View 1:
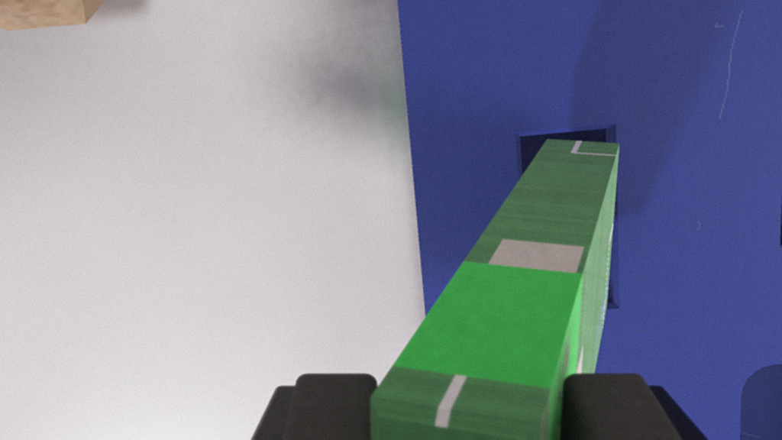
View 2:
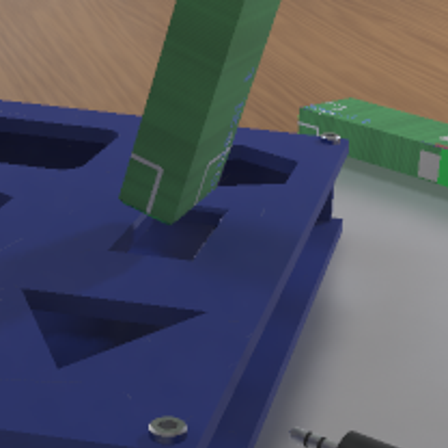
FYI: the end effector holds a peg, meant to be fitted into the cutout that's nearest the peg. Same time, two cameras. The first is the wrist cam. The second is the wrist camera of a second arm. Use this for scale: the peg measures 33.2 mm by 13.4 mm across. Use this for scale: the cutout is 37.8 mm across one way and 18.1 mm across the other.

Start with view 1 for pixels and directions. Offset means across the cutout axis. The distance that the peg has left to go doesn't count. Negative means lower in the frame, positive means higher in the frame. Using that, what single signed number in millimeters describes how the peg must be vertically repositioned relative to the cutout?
-3 mm
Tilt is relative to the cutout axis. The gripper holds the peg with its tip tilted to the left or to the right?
The tip is tilted to the right.
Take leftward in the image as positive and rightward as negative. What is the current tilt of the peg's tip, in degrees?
-18°
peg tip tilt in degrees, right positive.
18
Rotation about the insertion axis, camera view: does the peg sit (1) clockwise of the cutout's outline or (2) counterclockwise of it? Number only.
1
